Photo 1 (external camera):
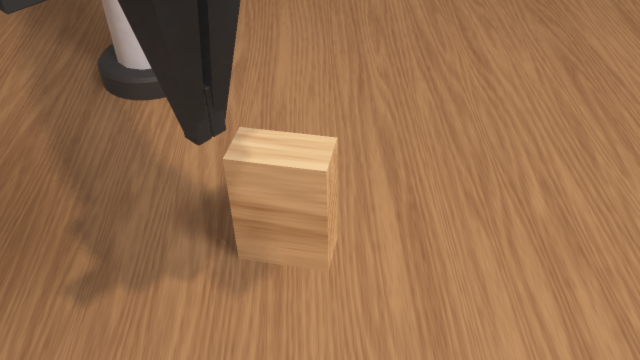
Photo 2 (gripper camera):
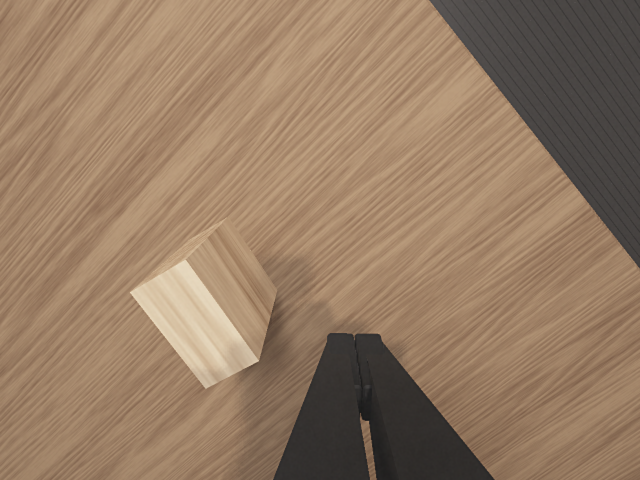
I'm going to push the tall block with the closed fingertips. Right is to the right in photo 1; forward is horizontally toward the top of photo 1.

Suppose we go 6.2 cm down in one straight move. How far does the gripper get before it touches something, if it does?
All the way
